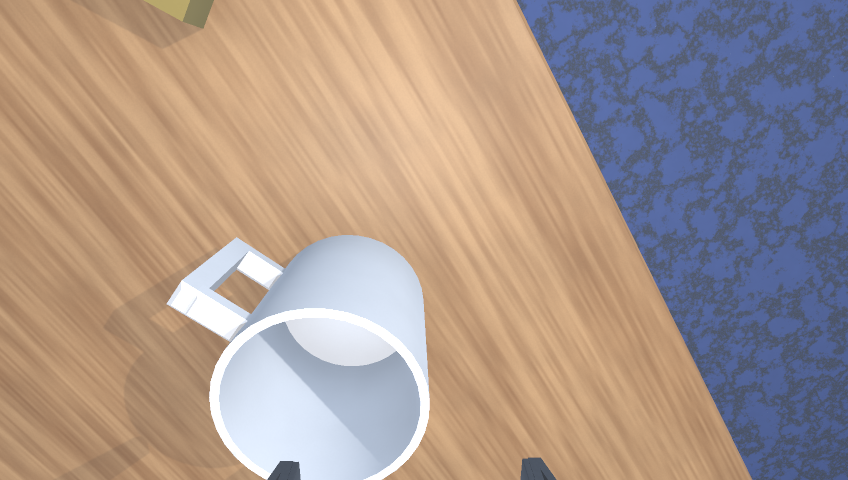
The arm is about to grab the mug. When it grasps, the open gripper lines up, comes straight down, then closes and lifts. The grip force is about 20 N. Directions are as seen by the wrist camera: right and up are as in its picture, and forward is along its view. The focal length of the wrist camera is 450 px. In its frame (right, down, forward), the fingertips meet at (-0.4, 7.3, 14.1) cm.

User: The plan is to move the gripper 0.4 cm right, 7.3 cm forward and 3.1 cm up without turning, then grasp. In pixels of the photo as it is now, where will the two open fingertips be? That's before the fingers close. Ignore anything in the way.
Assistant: (352, 328) and (497, 328)

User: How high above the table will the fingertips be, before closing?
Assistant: 4.1 cm

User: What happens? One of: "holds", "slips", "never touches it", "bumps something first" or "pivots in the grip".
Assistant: holds

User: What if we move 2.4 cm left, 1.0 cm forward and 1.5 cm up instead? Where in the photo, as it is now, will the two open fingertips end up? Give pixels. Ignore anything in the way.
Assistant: (236, 414) and (443, 411)

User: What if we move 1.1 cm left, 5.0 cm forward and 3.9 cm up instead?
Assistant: (308, 320) and (470, 319)

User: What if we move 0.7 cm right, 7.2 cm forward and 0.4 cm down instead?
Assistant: (358, 403) and (503, 402)

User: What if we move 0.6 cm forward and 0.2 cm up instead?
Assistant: (305, 456) and (516, 453)

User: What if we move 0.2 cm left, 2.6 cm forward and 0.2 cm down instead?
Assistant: (315, 442) and (500, 440)
